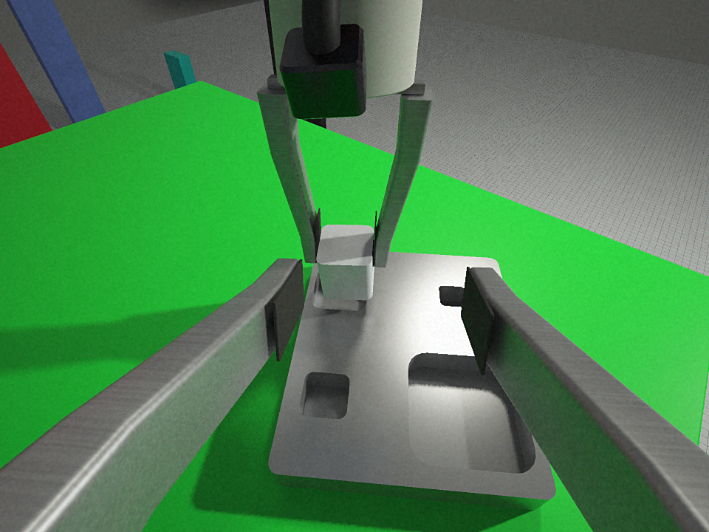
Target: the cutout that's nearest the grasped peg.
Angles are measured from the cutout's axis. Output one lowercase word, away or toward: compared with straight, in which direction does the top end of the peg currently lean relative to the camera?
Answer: toward

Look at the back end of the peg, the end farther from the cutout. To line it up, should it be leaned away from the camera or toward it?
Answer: Away

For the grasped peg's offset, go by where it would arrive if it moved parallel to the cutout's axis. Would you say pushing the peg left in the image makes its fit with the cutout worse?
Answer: No

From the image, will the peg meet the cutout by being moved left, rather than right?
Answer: Yes

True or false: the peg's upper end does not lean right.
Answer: true
